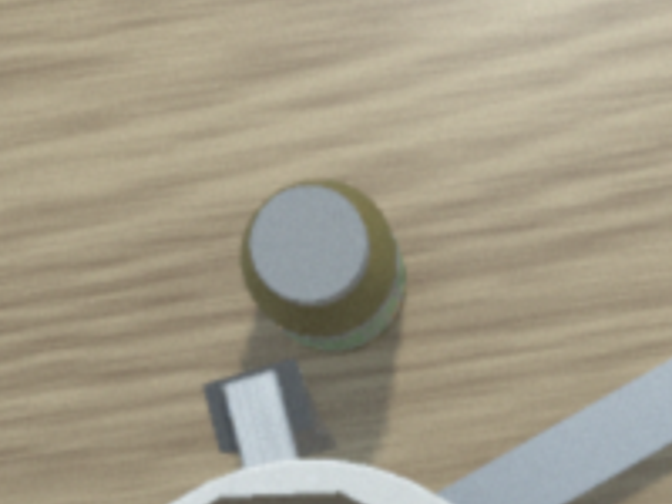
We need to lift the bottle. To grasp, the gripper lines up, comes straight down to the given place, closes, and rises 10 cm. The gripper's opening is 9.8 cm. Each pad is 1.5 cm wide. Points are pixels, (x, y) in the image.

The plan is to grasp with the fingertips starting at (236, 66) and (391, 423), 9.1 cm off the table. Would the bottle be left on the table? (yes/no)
no
